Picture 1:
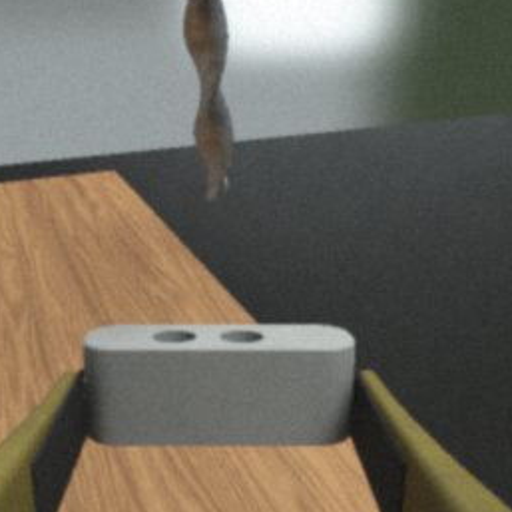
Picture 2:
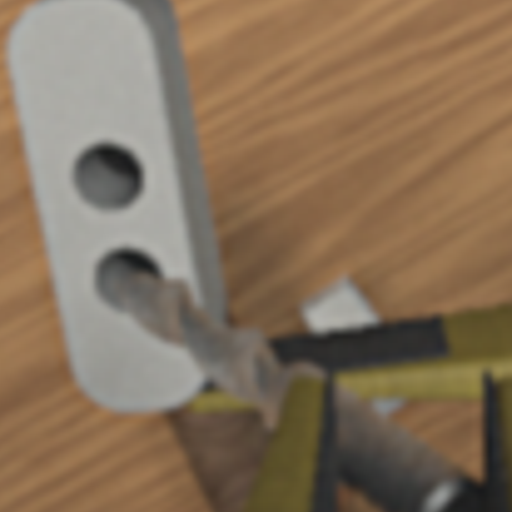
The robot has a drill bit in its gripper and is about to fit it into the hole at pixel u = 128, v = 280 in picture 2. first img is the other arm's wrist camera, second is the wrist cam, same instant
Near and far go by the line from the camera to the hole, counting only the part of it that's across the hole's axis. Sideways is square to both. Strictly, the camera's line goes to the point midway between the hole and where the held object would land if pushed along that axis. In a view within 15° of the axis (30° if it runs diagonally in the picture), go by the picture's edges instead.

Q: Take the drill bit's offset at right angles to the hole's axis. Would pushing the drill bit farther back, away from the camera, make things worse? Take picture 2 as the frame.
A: No
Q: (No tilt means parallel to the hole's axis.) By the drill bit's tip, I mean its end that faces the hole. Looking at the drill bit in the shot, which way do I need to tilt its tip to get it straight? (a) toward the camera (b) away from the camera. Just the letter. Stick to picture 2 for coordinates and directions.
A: a
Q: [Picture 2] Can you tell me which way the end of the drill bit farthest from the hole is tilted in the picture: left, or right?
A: Right
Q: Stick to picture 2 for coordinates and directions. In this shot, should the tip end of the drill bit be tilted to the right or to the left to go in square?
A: It should be tilted to the right.
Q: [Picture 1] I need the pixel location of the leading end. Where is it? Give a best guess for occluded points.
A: (217, 190)
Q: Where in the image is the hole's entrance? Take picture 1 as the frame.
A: (174, 336)
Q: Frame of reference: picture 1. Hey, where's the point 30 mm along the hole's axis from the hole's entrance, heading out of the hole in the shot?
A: (171, 191)
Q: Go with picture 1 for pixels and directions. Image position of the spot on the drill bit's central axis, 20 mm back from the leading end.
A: (209, 88)
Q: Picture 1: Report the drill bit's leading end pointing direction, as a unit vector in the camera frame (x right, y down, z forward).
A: [0.06, 0.69, 0.72]
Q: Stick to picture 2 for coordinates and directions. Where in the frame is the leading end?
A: (143, 288)
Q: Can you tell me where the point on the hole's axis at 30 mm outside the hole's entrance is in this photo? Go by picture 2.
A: (85, 369)
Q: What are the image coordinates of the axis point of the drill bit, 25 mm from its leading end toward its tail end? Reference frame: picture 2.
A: (243, 361)
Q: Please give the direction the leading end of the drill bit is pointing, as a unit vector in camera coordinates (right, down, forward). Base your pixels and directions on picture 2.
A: [-0.51, -0.28, 0.81]
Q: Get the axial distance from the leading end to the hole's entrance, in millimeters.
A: 31 mm
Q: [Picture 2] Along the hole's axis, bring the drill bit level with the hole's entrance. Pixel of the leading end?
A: (180, 206)
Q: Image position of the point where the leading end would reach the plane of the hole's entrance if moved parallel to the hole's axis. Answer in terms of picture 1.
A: (217, 348)
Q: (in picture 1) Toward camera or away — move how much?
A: 9 mm away from the camera.
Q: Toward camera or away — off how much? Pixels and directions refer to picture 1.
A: 9 mm toward the camera.
